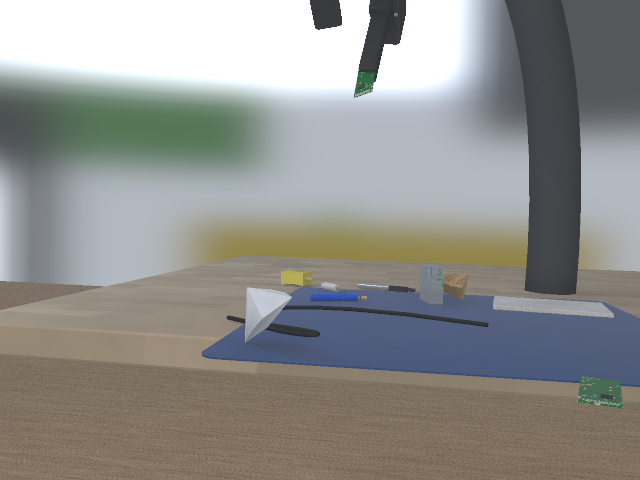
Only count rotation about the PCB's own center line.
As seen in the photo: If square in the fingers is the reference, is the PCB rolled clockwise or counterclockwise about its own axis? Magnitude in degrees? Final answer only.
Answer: counterclockwise, 25.1 degrees
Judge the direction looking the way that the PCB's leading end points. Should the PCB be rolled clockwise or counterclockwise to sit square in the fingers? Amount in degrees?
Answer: counterclockwise, 25.1 degrees
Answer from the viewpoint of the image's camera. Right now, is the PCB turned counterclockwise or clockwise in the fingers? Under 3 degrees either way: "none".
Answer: counterclockwise
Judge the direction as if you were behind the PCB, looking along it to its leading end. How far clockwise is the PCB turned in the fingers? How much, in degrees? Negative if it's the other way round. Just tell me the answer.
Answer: 25.1
